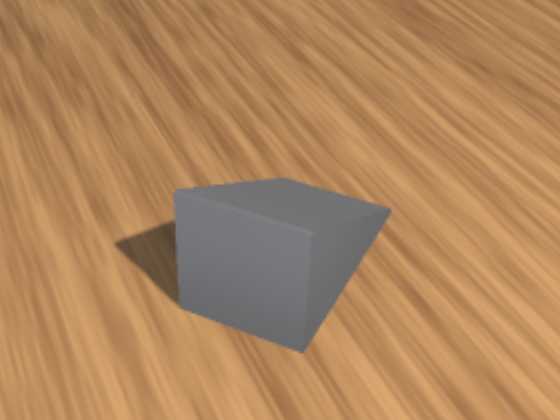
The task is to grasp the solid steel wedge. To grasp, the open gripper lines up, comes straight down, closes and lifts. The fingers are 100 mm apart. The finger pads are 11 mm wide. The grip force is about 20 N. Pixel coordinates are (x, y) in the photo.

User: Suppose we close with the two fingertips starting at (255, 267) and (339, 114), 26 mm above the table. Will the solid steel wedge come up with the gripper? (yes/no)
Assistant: no
